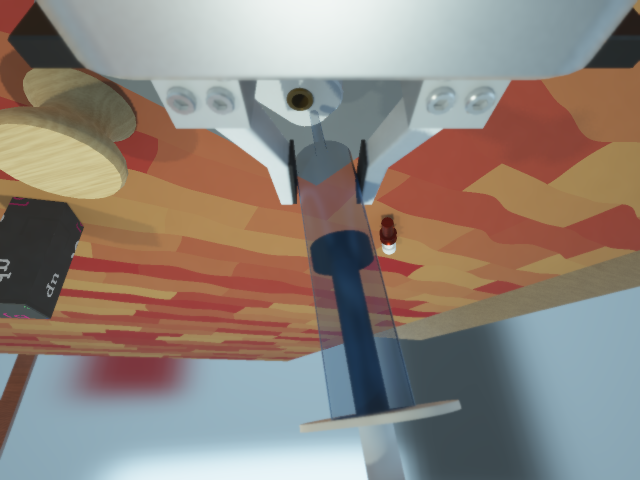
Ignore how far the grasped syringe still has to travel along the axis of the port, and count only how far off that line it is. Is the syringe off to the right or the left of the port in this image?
The right

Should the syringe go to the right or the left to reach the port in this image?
The left

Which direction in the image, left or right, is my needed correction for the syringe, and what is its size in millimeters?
Left, 5.0 mm

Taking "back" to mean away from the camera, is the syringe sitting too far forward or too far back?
too far back

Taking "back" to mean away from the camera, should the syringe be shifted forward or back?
forward

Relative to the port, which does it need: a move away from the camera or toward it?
toward

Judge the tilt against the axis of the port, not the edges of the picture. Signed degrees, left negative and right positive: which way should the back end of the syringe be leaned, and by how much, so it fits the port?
-7°

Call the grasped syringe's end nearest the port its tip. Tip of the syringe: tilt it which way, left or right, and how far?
7° to the right
